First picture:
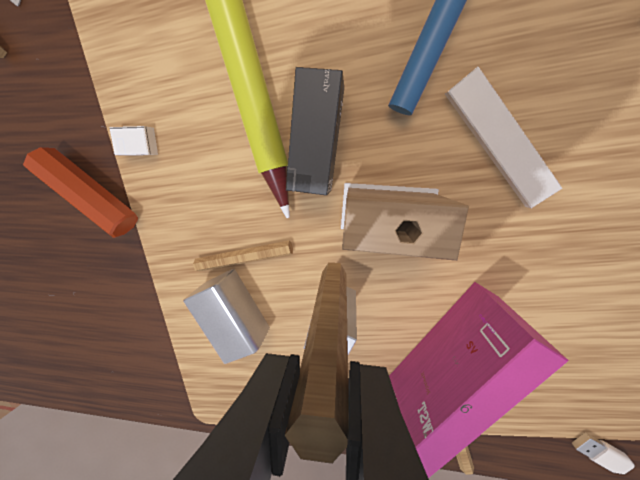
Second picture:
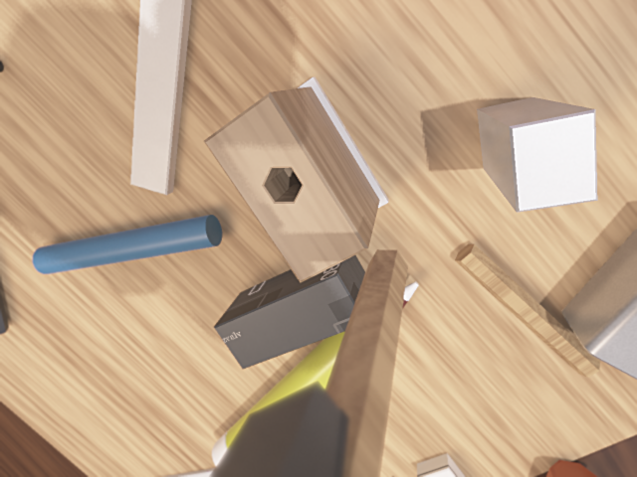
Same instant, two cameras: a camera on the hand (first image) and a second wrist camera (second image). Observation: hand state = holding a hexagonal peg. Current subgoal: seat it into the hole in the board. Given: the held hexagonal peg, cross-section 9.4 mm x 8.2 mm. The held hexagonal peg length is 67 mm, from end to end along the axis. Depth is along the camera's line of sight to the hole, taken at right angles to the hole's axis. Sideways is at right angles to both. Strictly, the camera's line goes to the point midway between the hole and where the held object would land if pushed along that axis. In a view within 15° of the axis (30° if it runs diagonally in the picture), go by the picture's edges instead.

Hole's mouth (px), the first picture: [408, 232]
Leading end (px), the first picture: [334, 272]
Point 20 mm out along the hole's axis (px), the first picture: [421, 246]
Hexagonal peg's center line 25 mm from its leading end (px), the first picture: [331, 302]
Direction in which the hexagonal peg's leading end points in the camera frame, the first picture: [0.12, -0.22, 0.97]
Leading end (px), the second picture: [387, 265]
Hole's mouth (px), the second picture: [282, 185]
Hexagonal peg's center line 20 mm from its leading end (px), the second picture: [377, 308]
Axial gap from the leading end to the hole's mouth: 12.1 mm
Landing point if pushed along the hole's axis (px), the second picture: [390, 246]
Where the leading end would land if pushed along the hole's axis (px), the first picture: [335, 261]
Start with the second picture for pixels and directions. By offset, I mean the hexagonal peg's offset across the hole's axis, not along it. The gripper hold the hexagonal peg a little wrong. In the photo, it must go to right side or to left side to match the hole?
Left side
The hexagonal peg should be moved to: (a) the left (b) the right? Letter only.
a
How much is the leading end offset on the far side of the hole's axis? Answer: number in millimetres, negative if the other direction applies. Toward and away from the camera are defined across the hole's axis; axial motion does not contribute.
1.3
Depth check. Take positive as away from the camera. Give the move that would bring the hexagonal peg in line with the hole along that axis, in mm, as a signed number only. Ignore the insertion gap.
-1.3
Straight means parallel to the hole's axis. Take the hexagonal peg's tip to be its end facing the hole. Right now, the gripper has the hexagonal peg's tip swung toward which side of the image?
Right
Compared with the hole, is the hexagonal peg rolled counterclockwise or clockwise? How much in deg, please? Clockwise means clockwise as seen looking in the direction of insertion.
2° counterclockwise
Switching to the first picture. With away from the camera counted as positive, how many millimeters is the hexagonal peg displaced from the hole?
6.5 mm
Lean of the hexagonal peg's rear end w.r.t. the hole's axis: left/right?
Right
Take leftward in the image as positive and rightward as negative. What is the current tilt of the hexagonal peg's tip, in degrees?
2°
